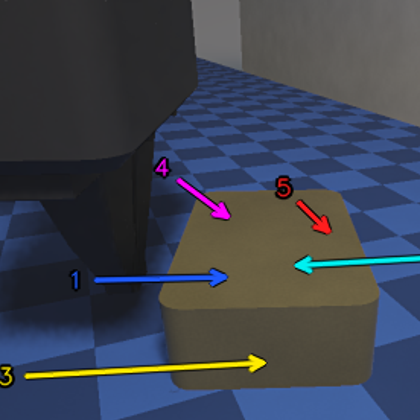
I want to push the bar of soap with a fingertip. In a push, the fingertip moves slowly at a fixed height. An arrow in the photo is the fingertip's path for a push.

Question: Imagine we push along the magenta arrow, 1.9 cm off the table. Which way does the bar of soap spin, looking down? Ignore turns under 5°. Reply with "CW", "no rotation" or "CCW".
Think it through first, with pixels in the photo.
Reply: The push goes from (179, 180) to (227, 216).
In the photo, it goes mostly right.
The center of mass is at (270, 269). Projected to the push's height, it's at (270, 253).
The push's line passes through the center of mass.
Pushing right, through the center of mass, slides it with almost no turn.
Answer: no rotation
